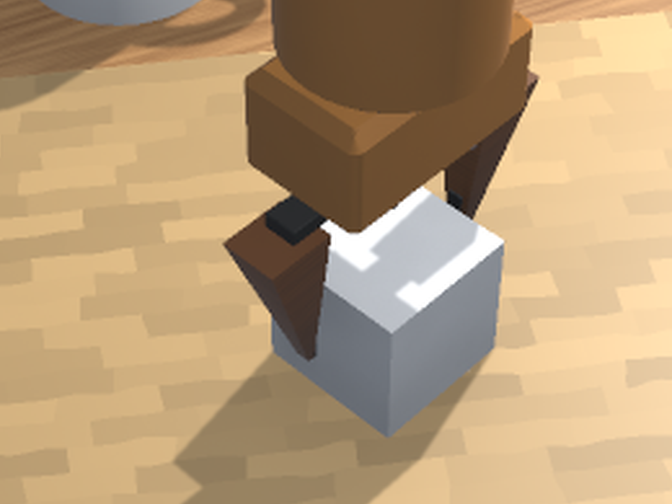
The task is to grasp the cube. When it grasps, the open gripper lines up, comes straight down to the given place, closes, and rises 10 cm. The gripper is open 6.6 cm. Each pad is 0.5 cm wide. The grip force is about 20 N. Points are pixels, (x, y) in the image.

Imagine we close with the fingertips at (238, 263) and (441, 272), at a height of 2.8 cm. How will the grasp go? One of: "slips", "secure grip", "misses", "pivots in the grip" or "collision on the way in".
collision on the way in
